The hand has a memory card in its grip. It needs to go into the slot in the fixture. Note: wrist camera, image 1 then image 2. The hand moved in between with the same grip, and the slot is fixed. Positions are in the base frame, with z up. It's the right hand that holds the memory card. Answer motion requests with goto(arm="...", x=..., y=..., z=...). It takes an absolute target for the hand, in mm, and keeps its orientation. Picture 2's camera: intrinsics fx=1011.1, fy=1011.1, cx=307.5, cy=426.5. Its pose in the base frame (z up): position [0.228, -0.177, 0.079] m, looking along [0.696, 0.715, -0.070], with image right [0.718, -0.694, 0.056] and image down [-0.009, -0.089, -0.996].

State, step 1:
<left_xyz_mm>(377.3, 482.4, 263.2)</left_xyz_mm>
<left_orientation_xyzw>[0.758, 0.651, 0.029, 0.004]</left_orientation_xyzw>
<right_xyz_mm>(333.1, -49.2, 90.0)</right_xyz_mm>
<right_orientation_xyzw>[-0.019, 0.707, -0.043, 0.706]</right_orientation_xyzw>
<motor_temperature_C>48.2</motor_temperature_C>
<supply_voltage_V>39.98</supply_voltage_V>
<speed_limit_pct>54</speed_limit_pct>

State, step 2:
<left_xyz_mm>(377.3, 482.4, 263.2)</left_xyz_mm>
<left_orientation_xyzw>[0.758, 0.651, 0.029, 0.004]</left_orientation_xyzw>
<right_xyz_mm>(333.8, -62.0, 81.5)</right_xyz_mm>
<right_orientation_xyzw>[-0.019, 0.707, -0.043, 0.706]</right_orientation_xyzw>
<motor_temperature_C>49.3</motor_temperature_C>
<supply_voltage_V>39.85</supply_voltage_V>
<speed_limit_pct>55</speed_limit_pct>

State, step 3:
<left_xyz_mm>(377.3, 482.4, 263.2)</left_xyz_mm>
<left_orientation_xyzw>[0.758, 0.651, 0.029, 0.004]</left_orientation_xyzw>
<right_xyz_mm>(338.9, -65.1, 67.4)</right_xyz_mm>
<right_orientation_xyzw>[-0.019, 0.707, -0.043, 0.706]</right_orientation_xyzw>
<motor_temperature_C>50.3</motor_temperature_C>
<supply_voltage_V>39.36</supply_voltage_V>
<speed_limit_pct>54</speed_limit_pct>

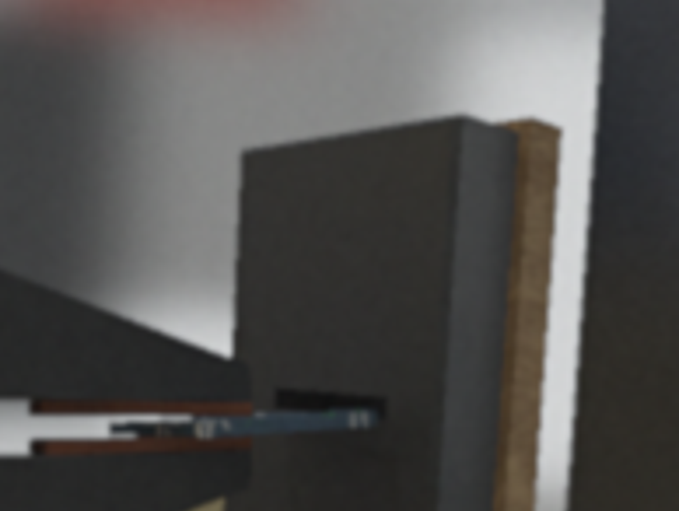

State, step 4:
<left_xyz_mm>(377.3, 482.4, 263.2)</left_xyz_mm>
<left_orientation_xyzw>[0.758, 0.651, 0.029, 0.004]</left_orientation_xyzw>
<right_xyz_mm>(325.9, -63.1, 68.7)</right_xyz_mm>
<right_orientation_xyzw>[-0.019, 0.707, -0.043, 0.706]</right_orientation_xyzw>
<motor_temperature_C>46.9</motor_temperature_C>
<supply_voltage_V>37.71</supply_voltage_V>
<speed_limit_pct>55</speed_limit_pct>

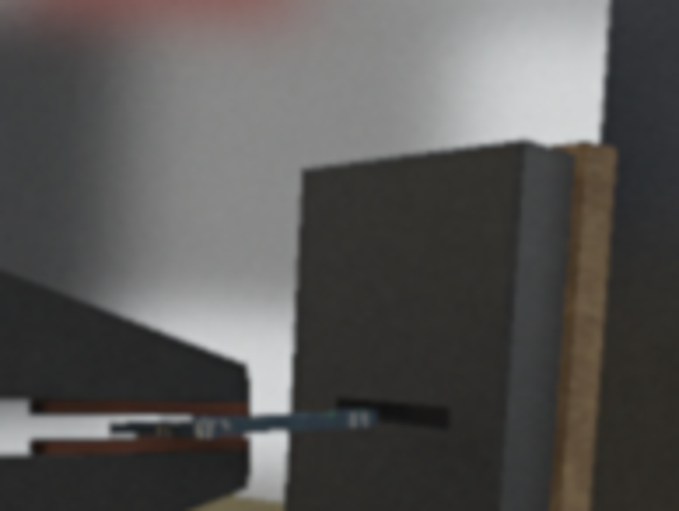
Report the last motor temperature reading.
46.9 C
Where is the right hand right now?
(325.9, -63.1, 68.7)
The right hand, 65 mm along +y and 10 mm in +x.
goto(arm="right", x=335.9, y=1.9, z=68.7)
